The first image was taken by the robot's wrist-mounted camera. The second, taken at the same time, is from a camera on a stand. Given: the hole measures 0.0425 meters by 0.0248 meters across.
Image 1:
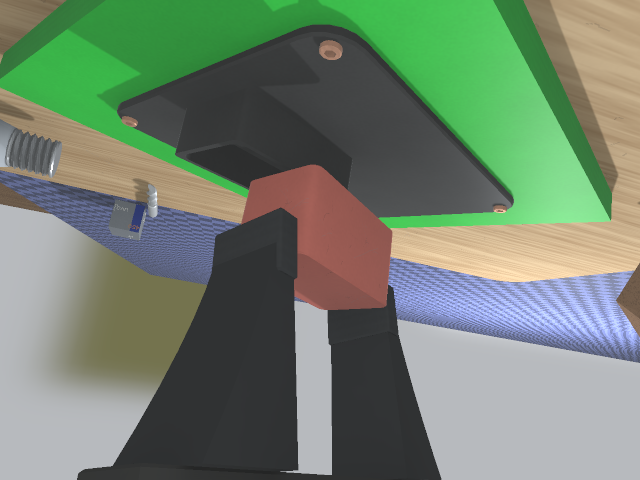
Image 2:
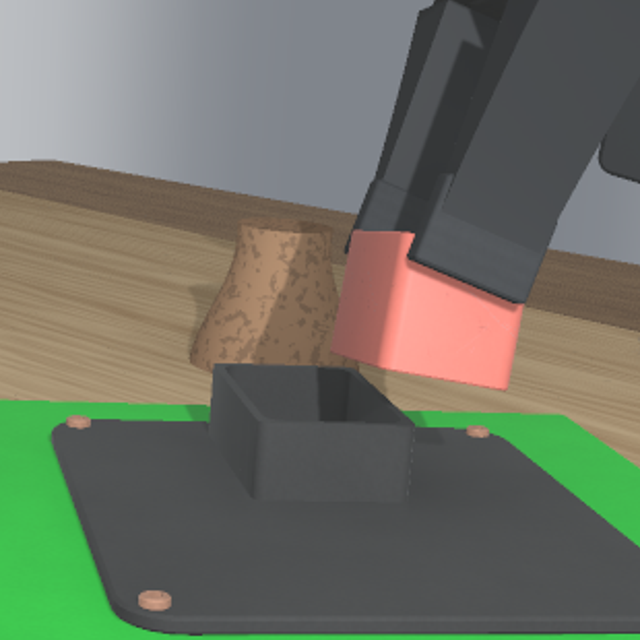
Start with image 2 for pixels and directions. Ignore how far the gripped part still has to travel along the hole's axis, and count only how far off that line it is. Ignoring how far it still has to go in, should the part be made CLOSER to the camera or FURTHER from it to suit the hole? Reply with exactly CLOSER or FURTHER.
FURTHER
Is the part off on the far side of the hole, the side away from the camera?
No
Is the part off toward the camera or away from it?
toward
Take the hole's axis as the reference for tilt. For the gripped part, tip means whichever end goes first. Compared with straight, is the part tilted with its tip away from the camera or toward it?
It's tilted with its tip toward the camera.
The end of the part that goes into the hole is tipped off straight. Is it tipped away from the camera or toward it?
toward
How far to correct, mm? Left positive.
19 mm
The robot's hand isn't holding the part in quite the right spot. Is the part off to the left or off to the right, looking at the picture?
It's off to the right.
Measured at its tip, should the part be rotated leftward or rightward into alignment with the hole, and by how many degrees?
Rightward, 5.5°
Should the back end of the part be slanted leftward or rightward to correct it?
It should be slanted leftward.
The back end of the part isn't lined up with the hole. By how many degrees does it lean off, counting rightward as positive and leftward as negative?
+5.5°
